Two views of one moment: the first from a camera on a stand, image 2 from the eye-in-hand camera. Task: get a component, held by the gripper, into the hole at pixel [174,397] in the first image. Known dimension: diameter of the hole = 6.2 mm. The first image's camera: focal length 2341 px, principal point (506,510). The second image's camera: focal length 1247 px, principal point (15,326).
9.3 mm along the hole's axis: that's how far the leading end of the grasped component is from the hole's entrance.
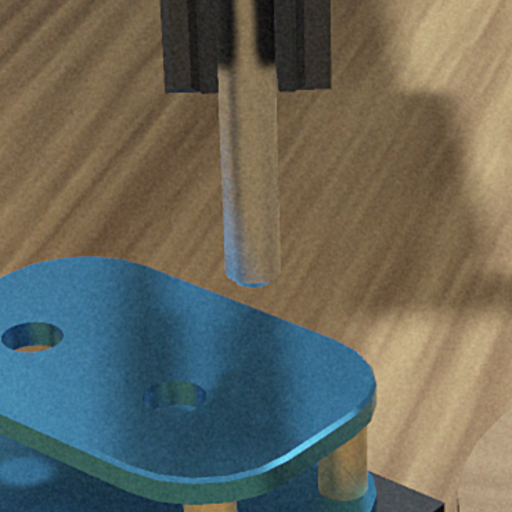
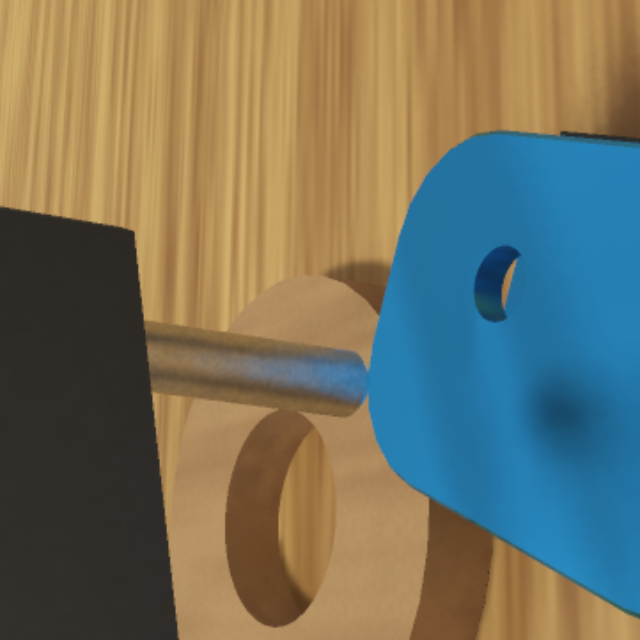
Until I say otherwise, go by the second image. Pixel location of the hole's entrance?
(499,283)

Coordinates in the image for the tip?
(357,385)

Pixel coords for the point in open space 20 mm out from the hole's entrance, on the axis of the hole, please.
(278,245)

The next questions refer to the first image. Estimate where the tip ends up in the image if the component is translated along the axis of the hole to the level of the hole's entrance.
(256,361)

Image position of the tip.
(253,279)

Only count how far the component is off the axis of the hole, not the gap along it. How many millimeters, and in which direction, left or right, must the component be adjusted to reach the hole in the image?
8.1 mm, left

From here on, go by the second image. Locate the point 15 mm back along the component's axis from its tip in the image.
(188,361)

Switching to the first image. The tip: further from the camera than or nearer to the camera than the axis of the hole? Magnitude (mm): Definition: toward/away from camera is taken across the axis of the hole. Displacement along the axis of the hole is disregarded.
Further, 6.2 mm

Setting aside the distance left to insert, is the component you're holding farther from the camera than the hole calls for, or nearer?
Farther

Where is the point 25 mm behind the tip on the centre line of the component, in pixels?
(245,37)

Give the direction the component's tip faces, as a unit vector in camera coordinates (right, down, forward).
[-0.03, 0.83, 0.55]

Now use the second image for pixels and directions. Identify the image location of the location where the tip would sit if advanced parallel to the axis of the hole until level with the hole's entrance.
(454,399)
